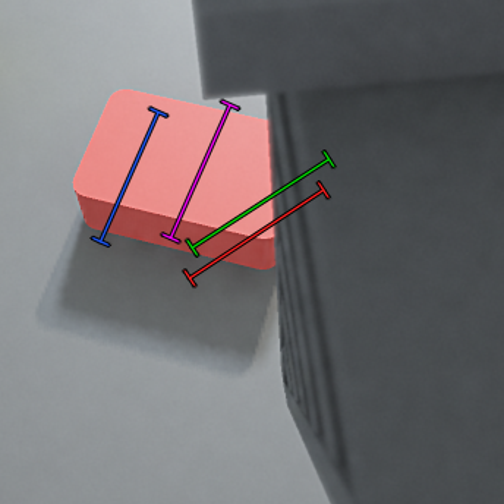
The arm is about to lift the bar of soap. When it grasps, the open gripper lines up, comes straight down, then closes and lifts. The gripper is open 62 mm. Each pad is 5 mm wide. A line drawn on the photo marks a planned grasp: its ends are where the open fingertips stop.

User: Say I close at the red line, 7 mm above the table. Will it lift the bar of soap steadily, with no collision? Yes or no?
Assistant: No
